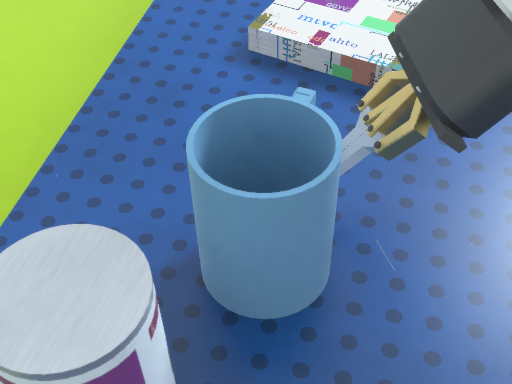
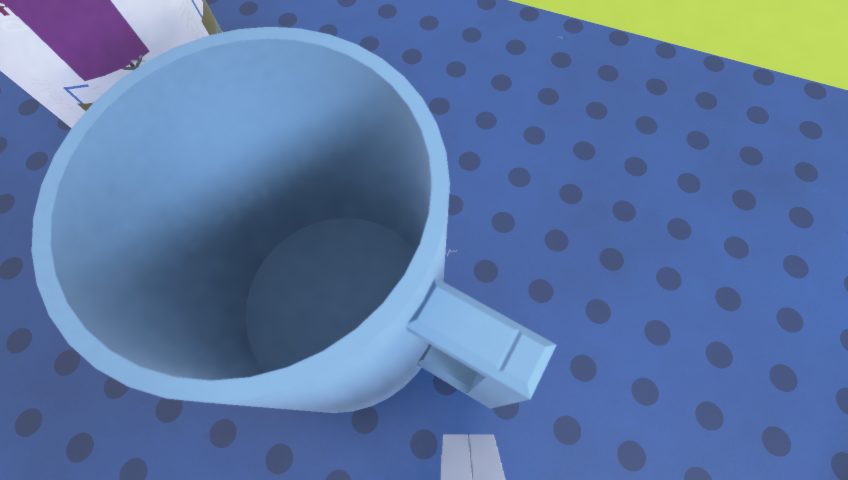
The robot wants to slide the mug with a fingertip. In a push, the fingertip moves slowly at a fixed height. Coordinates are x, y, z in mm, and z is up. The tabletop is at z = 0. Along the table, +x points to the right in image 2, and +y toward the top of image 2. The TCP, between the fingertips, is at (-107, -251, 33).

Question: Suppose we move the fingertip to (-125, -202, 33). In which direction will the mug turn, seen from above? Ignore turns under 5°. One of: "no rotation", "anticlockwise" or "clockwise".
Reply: anticlockwise

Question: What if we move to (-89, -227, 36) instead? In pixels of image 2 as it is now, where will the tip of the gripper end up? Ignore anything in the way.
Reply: (525, 361)

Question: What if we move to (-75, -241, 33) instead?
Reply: (572, 410)

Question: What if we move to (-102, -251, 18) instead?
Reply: (478, 441)

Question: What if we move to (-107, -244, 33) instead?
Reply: (467, 419)
